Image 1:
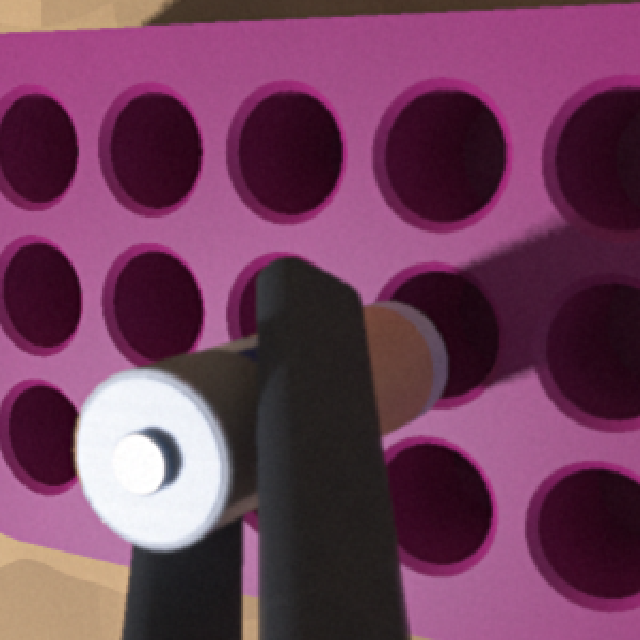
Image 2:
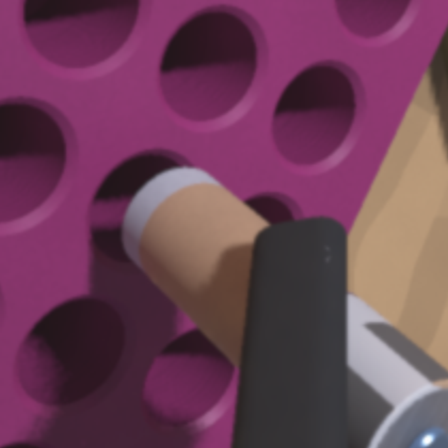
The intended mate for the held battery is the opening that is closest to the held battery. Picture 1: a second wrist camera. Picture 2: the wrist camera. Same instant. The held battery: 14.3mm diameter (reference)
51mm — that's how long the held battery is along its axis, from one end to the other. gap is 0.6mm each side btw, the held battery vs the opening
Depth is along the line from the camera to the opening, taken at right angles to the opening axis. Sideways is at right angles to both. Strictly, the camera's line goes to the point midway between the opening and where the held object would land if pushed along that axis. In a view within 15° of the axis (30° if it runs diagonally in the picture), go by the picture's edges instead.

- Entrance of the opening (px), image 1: (434, 336)
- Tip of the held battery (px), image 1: (389, 363)
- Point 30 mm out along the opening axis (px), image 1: (306, 378)
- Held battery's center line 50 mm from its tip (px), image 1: (147, 461)
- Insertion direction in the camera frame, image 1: [0.50, -0.16, 0.85]
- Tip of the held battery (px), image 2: (172, 217)
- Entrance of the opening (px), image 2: (146, 211)
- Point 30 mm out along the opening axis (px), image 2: (275, 304)
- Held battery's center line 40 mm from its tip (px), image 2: (360, 390)
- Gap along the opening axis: 8 mm
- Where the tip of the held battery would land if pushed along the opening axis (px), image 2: (140, 195)
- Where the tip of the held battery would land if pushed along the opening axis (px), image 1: (420, 352)
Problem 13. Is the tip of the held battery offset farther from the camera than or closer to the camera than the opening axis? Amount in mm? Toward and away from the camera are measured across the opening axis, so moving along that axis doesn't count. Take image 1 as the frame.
Farther, 2 mm
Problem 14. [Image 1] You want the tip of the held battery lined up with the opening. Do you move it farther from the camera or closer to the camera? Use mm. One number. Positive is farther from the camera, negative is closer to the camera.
-2
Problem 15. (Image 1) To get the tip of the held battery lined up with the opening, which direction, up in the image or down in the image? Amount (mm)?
Up, 1 mm
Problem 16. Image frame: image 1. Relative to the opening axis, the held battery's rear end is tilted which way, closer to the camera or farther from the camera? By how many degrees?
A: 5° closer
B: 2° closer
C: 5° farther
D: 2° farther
A
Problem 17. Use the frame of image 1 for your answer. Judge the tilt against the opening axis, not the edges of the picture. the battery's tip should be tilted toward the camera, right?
yes
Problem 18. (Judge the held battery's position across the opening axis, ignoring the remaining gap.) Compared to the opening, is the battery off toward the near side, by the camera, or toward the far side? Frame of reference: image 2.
Toward the near side, 2 mm.
